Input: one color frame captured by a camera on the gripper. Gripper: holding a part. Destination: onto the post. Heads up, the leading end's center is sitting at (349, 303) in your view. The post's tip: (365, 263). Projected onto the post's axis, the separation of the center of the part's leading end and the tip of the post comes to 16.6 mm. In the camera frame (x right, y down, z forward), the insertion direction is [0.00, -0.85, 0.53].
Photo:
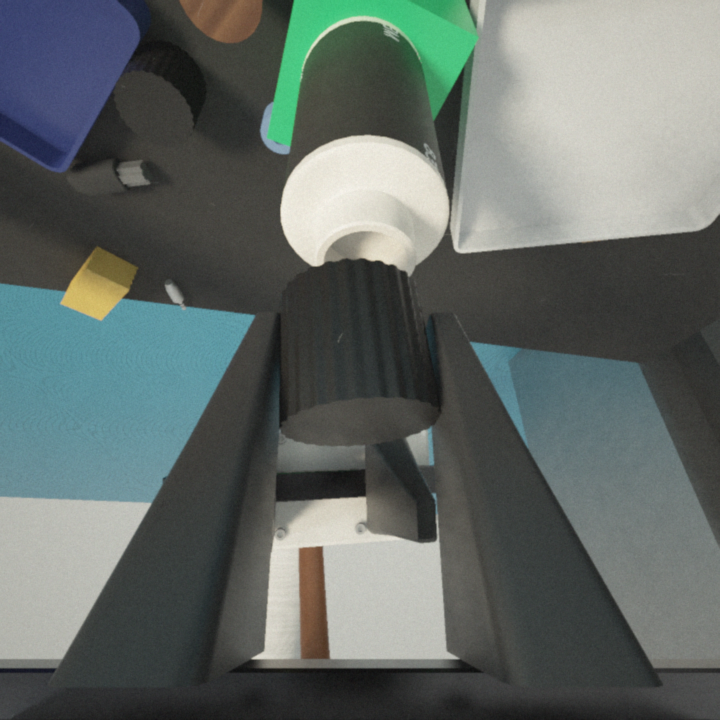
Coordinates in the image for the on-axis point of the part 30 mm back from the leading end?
(360, 419)

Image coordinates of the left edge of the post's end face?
(316, 264)

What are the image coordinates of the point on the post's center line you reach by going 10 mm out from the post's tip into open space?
(365, 291)

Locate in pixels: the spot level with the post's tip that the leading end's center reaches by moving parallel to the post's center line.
(350, 256)

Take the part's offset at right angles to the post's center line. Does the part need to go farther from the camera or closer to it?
Farther from the camera, by 3.0 mm.

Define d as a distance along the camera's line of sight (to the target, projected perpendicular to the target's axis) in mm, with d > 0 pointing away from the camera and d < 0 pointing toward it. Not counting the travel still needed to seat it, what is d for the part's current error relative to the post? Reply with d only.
-3.0

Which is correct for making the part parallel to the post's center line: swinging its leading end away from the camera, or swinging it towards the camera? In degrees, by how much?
away, 5°

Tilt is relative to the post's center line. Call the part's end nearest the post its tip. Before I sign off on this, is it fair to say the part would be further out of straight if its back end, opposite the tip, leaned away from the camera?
Yes

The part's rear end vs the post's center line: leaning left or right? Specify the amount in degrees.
right, 5°

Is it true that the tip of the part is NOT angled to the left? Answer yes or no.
no

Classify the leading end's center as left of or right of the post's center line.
left
